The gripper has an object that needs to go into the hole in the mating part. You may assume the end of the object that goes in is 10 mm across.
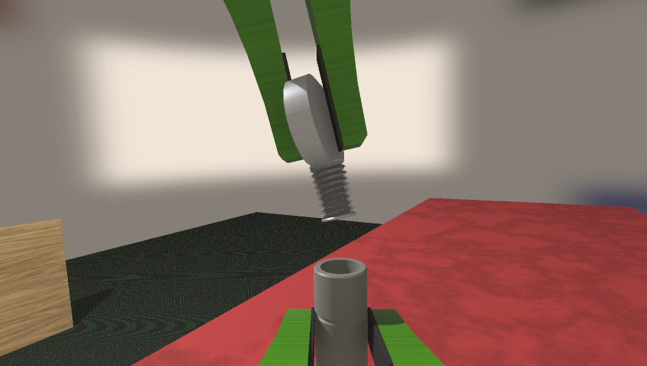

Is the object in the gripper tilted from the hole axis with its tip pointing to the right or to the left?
Right

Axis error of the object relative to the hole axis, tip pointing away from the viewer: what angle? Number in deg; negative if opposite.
-9

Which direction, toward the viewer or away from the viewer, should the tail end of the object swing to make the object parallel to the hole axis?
Toward

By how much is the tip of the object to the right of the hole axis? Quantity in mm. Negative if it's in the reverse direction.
-0.1

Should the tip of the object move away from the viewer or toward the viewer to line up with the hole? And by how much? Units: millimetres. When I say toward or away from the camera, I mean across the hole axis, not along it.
Away, 0.4 mm
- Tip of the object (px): (339, 218)
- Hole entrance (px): (340, 266)
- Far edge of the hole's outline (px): (340, 259)
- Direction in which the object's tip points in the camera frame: [0.23, 0.97, -0.07]
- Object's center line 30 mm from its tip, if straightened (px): (337, 103)
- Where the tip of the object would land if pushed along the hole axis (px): (339, 266)
